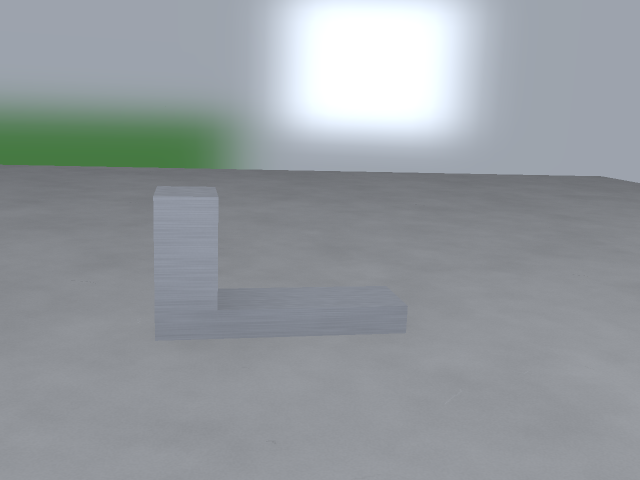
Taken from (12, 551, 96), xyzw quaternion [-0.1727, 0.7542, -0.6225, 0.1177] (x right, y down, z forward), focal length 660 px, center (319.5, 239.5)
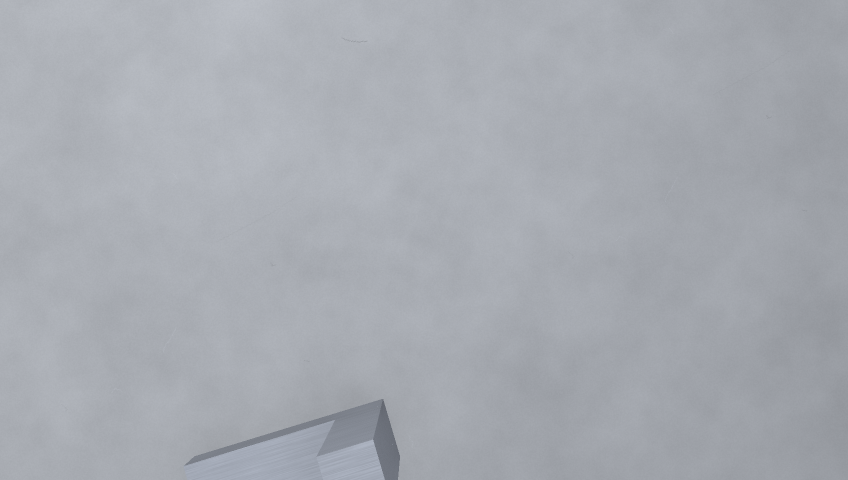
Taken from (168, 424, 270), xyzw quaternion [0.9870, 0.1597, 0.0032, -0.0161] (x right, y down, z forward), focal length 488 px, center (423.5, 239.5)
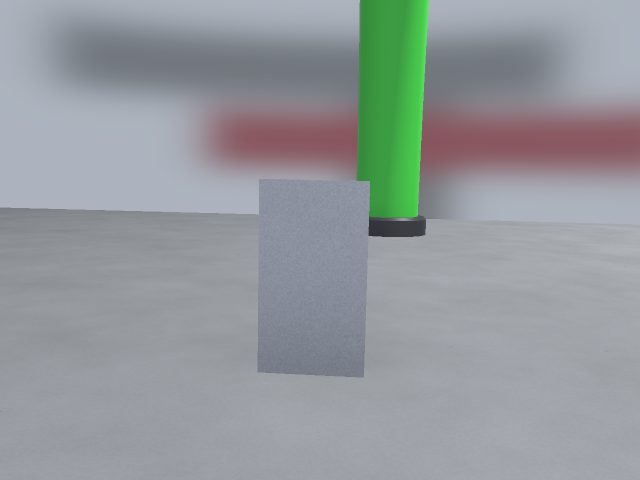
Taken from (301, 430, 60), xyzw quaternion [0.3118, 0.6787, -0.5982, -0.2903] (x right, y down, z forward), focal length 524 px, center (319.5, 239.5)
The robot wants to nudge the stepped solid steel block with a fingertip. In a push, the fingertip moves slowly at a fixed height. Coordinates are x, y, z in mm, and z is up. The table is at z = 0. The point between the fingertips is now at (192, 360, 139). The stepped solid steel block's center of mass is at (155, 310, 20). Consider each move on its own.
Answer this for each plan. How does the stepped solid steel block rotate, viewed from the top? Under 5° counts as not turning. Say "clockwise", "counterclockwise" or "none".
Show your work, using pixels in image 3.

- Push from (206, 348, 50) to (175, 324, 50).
Center of mass: (320, 287)
Path: (309, 220) to (316, 211)
Looking along the push, its line passes 1 mm left of the center of mass.
That leaves almost no lever to turn it.
Answer: none

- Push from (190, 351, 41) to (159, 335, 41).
Center of mass: (320, 287)
Path: (357, 251) to (372, 237)
Looking along the push, its line passes 20 mm right of the center of mass.
Pushing on the right turns it counterclockwise.
Answer: counterclockwise

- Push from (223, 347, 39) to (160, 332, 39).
Center of mass: (320, 287)
Path: (255, 271) to (363, 242)
Looking along the push, its line passes 20 mm right of the center of mass.
Pushing on the right turns it counterclockwise.
Answer: counterclockwise

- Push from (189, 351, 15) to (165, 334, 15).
Center of mass: (320, 287)
Path: (355, 347) to (357, 318)
Looking along the push, its line passes 14 mm right of the center of mass.
Pushing on the right turns it counterclockwise.
Answer: counterclockwise
